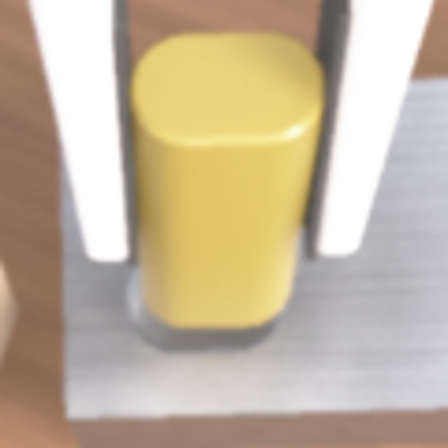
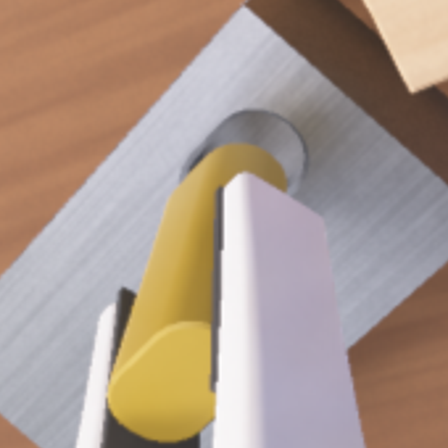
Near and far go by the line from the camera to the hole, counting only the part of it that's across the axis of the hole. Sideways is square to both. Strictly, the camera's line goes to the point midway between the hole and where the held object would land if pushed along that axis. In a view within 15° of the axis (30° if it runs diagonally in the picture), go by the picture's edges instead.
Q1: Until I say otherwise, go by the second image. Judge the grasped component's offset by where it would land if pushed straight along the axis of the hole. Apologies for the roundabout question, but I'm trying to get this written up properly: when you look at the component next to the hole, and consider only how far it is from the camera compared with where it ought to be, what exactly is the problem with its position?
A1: It's too far from the camera
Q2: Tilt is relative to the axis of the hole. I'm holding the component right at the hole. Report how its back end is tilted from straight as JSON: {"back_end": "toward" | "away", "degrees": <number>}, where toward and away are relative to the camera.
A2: {"back_end": "away", "degrees": 2}
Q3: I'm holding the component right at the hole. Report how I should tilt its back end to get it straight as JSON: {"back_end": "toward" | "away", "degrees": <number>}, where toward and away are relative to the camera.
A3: {"back_end": "toward", "degrees": 2}
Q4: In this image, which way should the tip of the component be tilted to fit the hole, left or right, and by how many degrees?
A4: Right, 10 degrees
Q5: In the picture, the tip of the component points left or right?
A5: left
